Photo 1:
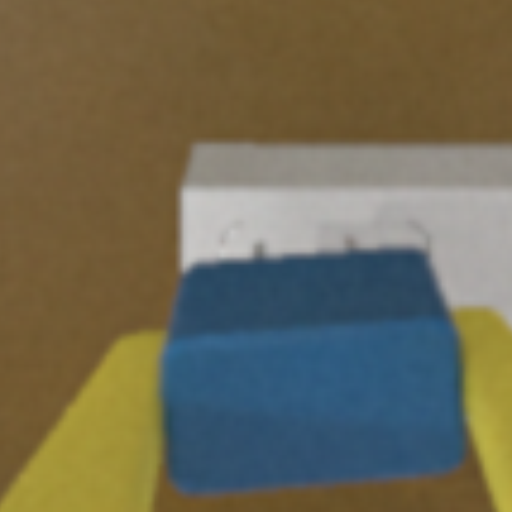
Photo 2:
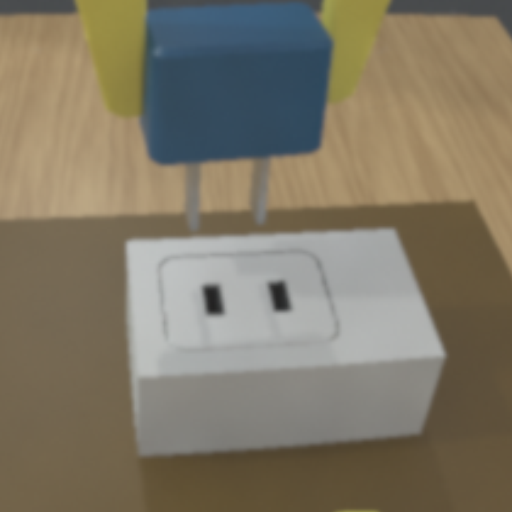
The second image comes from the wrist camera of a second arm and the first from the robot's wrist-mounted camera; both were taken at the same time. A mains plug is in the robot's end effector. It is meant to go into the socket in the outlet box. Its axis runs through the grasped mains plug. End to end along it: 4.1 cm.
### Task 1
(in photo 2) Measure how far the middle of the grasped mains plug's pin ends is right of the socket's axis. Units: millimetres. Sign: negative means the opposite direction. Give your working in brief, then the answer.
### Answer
Tip at (224, 218), socket at (246, 297)
Gap along the axis ≈ 10.4 mm
Pushed straight in, it lands at (221, 259)
Its miss has a component of 28.7 px left
Scale that way ≈ 5.2 px/mm
Offset = 28.7 / 5.2 = 5.5 mm
Answer: -5.5
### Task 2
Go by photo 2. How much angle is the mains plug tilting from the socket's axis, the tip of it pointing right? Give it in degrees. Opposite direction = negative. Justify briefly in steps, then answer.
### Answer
Tip at (224, 218)
30 mm back along its center line: (232, 80)
If it were straight, that would be at (233, 82)
The difference has a component of 1.2 px left
At about 5.82 px/mm, that's 1.2 / 5.82 = 0.2 mm
Its tail end leans asin(0.2 / 30) = 0° that way
Answer: 0
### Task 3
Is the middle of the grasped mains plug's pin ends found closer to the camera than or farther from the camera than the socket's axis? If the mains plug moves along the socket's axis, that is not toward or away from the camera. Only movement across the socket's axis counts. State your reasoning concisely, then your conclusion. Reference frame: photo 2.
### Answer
Photo 2: tip at (224, 218), socket at (246, 297)
Photo 1: tip at (305, 260), socket at (324, 304)
Let g be the gap along the axis, d the offset away from photo 2's camera, and s the offset to the right in photo 2
s ≈ -5.5 mm
In photo 2 it looks 14.6 mm out along the axis: 0.72 g + 0.69 d + 0.01 s = 14.6
In photo 1 it looks -6.1 mm out along the axis: 0.42 g - 0.86 d + 0.28 s = -6.1
Solving: g = 10.4 mm, d = 10.4 mm
Answer: farther
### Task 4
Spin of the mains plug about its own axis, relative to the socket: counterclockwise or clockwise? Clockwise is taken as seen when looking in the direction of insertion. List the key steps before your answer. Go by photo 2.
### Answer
Across its tip, its midline runs from (187, 221) to (260, 214)
Matched to the socket, that would run from (186, 219) to (261, 216)
So it's rolled about 4° counterclockwise
Answer: counterclockwise
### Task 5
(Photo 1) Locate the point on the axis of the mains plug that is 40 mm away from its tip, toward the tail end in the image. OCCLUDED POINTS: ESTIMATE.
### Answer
(314, 408)
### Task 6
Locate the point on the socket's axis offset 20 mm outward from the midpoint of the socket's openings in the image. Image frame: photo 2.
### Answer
(254, 215)
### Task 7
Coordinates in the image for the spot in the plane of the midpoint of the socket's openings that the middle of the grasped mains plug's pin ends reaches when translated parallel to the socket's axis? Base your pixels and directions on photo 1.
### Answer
(303, 232)
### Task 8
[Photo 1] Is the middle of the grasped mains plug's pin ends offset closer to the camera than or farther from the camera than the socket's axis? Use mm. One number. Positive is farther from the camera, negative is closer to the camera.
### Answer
-11.5
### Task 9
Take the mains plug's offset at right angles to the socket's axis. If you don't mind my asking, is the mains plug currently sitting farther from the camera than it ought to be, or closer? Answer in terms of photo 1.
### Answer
closer
